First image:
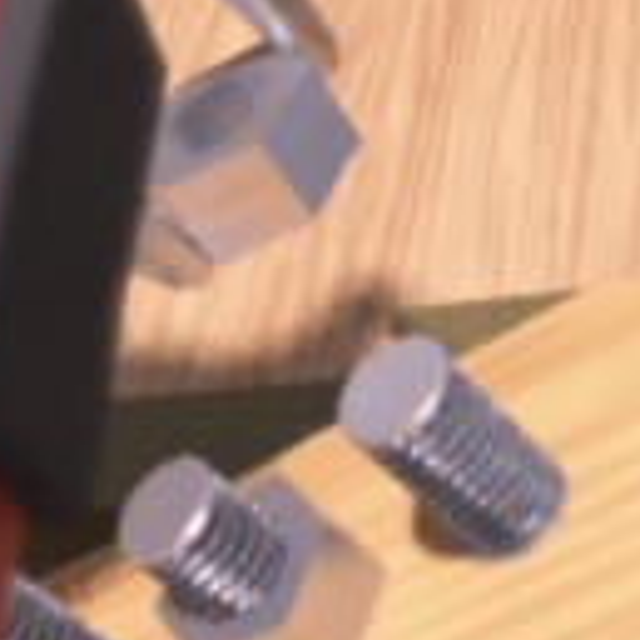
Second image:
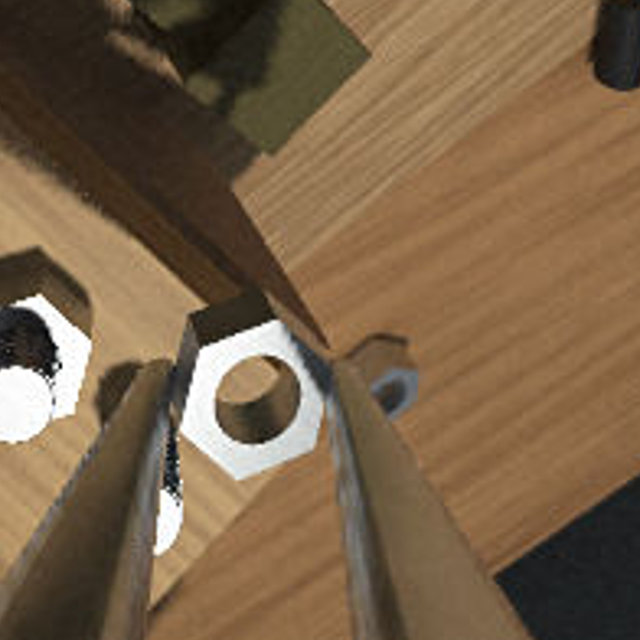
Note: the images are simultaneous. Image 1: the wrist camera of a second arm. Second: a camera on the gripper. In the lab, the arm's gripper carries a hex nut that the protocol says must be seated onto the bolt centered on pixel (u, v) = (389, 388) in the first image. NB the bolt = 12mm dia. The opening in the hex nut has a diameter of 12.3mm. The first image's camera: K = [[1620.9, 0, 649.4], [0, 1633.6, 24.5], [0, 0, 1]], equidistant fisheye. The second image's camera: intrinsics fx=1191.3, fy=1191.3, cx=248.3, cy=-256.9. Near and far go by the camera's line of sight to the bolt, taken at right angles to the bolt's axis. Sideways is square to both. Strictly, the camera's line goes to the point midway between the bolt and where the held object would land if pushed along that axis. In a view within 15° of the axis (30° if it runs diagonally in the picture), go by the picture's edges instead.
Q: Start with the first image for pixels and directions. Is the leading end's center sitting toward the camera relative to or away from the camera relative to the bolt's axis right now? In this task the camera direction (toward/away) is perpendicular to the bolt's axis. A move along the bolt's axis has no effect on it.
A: Away
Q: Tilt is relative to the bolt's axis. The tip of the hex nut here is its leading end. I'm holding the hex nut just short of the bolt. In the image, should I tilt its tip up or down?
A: Up
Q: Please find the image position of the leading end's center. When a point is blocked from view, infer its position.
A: [269, 187]
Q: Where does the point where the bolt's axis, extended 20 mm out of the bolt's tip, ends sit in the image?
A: [248, 251]
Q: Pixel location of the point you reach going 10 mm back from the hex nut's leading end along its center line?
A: [216, 114]
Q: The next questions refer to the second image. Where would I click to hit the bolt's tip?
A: [143, 522]
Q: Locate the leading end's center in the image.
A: [241, 360]
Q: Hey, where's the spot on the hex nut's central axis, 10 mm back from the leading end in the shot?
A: [257, 398]
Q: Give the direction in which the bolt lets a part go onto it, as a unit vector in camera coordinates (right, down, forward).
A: [-0.10, -0.01, 1.00]
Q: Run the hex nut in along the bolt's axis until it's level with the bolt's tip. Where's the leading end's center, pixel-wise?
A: [238, 341]
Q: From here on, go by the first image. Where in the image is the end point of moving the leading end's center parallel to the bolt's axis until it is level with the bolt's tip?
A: [303, 222]
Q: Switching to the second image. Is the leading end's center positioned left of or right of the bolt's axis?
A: Right
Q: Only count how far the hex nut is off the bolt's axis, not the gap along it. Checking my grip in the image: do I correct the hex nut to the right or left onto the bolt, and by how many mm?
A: Left, 16.3 mm
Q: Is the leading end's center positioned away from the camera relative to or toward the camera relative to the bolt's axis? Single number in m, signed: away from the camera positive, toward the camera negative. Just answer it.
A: -0.0249
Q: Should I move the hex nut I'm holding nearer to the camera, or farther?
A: I should move it farther.
